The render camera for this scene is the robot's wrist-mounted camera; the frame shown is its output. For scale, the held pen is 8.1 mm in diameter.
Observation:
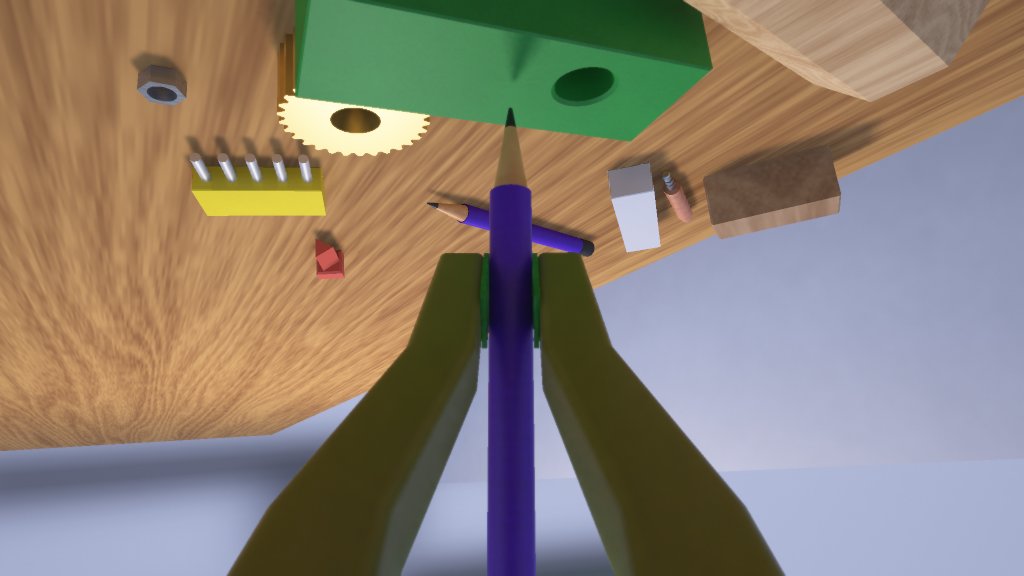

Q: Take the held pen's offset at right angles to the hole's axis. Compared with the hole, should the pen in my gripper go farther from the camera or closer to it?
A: It should go farther from the camera.

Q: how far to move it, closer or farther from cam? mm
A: farther, 2.8 mm

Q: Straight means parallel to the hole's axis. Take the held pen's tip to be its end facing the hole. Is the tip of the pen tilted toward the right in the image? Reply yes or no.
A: yes

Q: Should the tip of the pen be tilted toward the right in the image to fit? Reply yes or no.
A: no
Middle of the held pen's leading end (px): (510, 108)
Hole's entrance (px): (584, 87)
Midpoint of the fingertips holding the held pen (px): (510, 277)
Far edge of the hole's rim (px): (585, 103)
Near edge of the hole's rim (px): (584, 70)
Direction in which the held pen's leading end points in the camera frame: [0.00, -0.96, 0.27]
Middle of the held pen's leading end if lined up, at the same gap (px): (587, 104)
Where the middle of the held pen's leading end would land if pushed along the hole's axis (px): (508, 91)
